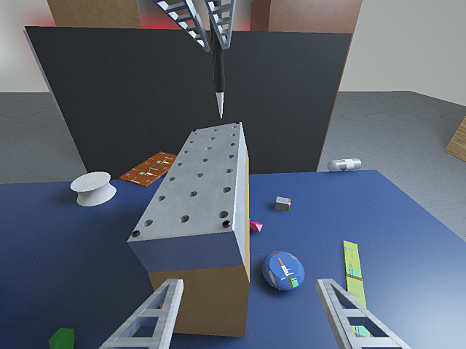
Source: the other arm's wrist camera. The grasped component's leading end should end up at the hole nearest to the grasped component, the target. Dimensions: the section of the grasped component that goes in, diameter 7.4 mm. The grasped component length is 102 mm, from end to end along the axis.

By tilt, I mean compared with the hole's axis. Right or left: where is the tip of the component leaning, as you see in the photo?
left
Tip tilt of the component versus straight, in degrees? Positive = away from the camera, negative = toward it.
+3°
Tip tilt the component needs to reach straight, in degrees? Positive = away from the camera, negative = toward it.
-3°
